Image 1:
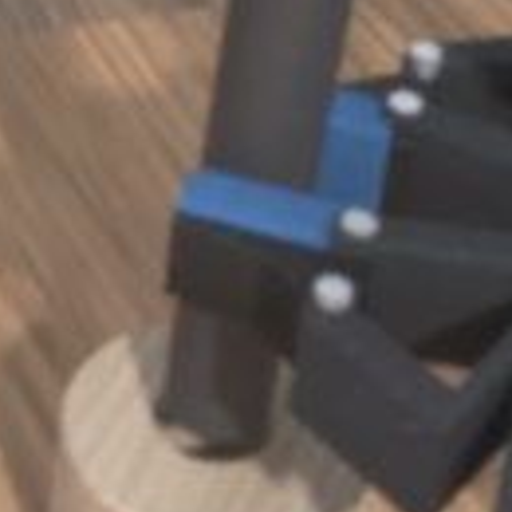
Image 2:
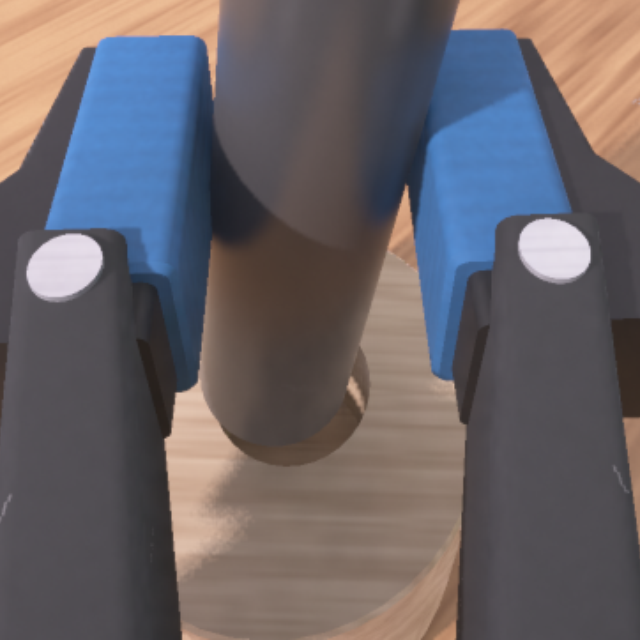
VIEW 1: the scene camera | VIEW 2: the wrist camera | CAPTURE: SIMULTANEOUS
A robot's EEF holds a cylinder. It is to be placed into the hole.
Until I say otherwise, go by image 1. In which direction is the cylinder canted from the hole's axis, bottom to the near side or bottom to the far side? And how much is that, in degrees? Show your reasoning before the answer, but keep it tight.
If it were straight, the cylinder would be seen about 47° from end-on
It's seen about 54° from end-on
Its top leans 54 - 47 = 7° to the far side, so its bottom points to the near side
Answer: near side, 7 degrees
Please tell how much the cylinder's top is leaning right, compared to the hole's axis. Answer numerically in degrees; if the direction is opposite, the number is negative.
+1
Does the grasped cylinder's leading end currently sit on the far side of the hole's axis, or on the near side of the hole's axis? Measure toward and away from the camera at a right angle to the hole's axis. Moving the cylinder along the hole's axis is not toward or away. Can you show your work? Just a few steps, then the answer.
Image 1: bottom at (214, 409), hole at (211, 418)
Image 2: bottom at (274, 371), hole at (291, 381)
Let g be the gap along the axis, d the offset away from image 1's camera, and s the offset to the right in image 1
s ≈ 0.1 mm
In image 1 it looks 1.4 mm out along the axis: 0.73 g + 0.68 d = 1.4
In image 2 it looks -1.9 mm across the axis (right is positive): 0.99 d + 0.1 s = -1.9
Solving: g = 3.7 mm, d = -1.9 mm
Answer: near side
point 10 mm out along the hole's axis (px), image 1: (220, 369)
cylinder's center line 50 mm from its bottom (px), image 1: (267, 120)
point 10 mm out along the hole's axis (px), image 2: (288, 340)
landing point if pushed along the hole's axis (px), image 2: (275, 386)
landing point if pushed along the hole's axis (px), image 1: (211, 427)
